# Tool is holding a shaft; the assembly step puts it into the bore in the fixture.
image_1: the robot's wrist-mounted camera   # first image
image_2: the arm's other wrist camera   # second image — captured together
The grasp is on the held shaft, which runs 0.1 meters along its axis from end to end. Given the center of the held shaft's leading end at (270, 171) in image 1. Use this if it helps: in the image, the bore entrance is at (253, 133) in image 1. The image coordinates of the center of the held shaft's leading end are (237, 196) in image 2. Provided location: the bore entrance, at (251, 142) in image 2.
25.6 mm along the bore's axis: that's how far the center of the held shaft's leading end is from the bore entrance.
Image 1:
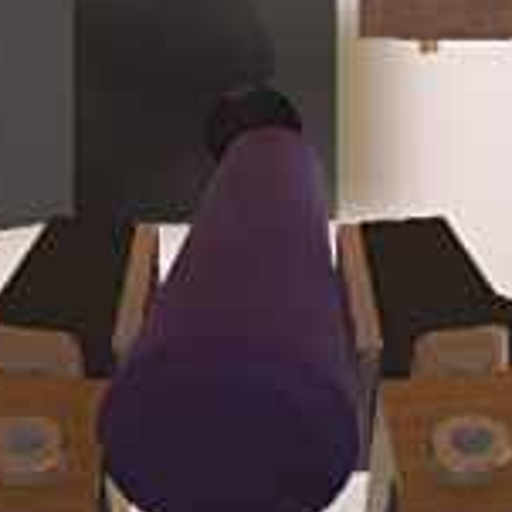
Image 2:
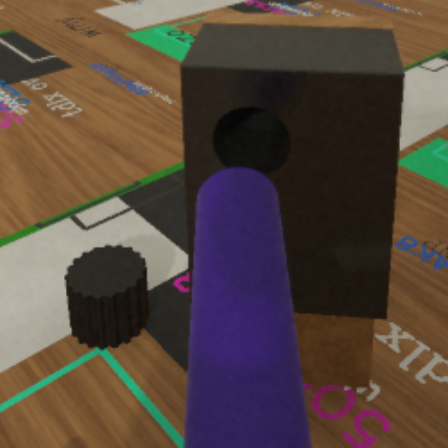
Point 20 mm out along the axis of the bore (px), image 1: (266, 153)
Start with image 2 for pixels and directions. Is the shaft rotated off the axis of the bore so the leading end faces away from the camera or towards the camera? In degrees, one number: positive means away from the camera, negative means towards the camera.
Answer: 0
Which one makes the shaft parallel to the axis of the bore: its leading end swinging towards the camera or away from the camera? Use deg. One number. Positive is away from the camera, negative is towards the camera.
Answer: 0
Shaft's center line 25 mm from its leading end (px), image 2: (240, 287)
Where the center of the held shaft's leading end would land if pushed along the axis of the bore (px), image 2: (251, 135)
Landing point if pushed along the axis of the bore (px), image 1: (253, 142)
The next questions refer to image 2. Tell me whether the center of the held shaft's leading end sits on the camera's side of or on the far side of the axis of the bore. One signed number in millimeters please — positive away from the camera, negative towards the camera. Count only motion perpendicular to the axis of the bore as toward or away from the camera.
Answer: -1.9
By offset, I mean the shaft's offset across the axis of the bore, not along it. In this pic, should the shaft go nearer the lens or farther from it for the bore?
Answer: Farther
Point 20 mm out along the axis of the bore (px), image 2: (240, 188)
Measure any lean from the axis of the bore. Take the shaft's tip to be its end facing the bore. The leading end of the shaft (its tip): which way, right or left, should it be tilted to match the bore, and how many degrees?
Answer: Right, 9°
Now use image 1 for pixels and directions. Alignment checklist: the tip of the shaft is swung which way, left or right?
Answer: right
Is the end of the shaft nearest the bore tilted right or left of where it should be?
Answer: right
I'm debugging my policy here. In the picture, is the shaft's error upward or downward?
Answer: Downward
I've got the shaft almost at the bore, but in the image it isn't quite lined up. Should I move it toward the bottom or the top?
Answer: top
